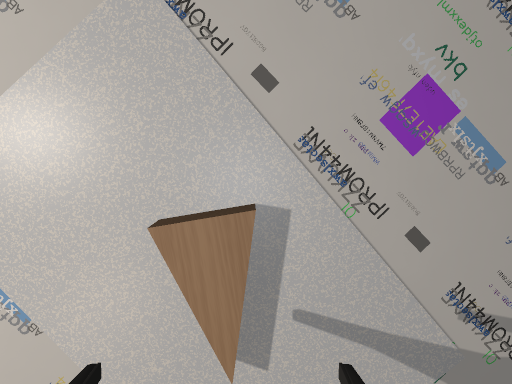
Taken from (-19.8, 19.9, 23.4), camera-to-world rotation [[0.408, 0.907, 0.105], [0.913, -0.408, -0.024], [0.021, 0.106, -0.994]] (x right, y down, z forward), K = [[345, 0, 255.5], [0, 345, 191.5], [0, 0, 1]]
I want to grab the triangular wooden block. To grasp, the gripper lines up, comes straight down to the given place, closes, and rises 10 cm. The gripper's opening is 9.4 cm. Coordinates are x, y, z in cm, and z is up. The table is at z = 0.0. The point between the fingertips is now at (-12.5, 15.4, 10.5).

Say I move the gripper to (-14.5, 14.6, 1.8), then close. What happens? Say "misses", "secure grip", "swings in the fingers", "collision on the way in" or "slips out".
secure grip

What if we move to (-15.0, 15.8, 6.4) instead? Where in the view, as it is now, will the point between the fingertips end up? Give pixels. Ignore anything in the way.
(214, 276)

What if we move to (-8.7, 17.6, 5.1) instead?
(292, 352)

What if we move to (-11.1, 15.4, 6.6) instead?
(238, 347)

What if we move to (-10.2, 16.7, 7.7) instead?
(268, 364)

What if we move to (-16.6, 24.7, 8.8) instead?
(380, 178)
